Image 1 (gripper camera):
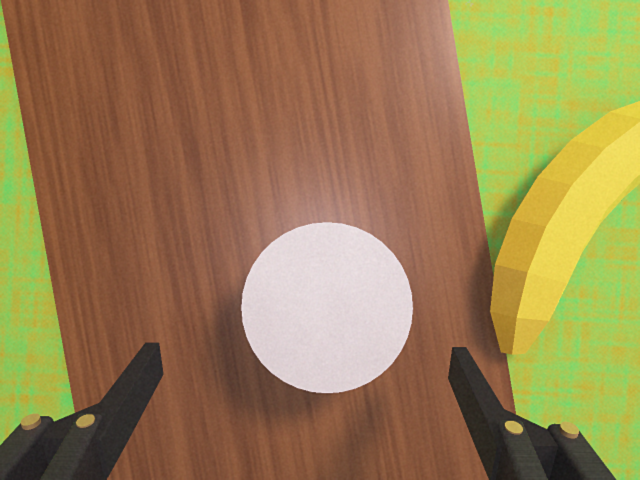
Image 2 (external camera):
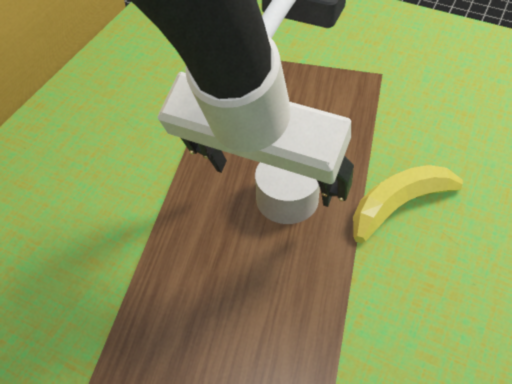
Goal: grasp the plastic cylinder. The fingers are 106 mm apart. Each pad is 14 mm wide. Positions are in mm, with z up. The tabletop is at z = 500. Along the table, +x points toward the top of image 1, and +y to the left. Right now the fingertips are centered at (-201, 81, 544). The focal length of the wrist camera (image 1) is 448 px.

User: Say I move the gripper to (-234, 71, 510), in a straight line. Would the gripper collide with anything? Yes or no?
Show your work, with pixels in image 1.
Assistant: Path of the gripper's tip: (305, 361) to (332, 412)
Height above the table: 44 mm to 10 mm
Nothing is in the way.
Answer: No
